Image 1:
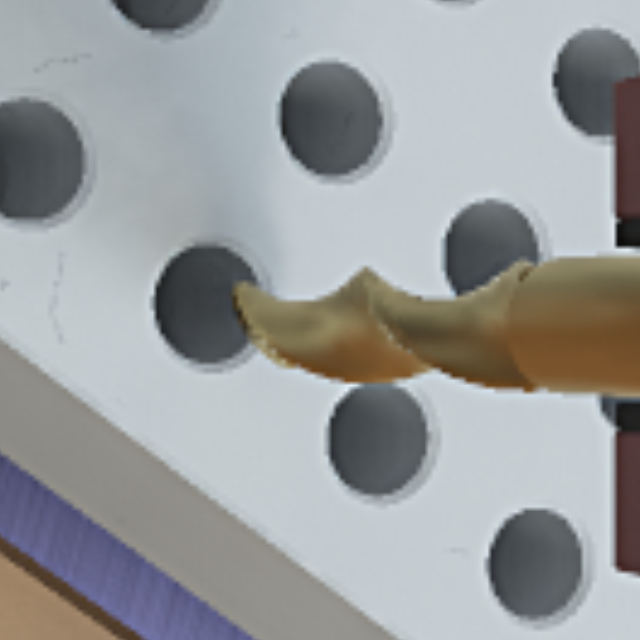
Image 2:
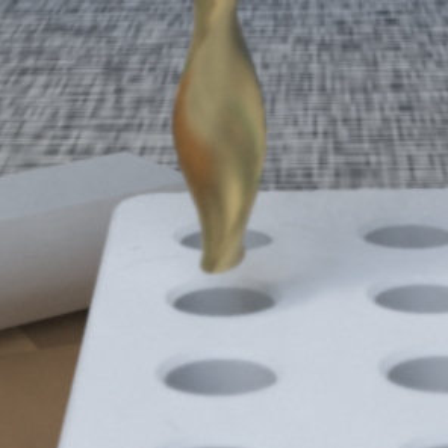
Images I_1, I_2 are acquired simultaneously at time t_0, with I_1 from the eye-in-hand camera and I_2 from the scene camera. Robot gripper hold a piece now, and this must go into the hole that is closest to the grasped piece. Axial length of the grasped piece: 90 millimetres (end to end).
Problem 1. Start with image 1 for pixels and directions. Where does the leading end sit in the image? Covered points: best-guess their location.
(267, 325)

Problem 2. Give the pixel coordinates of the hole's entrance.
(212, 303)

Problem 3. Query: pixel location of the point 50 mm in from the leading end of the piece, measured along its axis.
(558, 325)

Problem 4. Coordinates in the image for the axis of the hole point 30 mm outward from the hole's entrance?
(359, 296)

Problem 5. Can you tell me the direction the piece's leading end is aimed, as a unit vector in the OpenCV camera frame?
[-0.45, 0.00, 0.89]

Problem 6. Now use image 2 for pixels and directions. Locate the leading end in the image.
(222, 258)

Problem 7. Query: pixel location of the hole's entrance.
(223, 296)

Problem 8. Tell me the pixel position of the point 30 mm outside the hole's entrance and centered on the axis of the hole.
(218, 30)

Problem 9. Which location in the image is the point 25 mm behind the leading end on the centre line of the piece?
(216, 32)

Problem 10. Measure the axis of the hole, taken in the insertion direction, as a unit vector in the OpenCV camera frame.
[0.03, 0.93, 0.37]

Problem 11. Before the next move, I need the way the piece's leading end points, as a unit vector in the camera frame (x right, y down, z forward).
[0.04, 0.93, 0.38]

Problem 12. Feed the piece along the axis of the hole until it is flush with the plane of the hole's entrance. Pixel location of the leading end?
(223, 307)

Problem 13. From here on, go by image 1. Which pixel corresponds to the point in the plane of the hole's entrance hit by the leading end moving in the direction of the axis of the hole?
(241, 326)

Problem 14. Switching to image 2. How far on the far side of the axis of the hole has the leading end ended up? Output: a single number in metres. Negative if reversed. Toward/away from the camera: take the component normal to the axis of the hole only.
-0.0037

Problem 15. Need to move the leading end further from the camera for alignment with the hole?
Yes

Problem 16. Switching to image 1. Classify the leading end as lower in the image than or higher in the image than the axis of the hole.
Lower

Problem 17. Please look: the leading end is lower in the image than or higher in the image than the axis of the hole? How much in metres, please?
Lower, 0.0022 m
